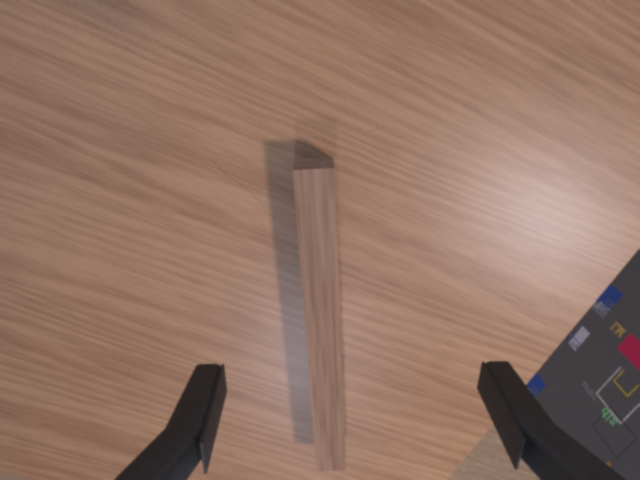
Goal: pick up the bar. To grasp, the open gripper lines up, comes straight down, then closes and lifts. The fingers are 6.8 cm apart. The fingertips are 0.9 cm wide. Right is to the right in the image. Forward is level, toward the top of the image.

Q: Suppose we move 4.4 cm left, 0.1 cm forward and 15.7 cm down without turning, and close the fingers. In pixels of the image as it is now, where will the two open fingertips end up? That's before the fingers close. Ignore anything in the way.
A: (199, 190) and (314, 190)

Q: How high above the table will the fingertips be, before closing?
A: 1.6 cm

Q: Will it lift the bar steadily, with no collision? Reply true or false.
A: false

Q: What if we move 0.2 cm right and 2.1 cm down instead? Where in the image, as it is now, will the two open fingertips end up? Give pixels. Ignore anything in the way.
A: (244, 330) and (462, 328)

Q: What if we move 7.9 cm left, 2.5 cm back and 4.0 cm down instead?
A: (37, 356) and (220, 354)

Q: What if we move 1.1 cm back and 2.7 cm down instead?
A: (243, 348) and (446, 346)

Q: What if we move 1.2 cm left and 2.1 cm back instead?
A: (189, 434) and (425, 431)
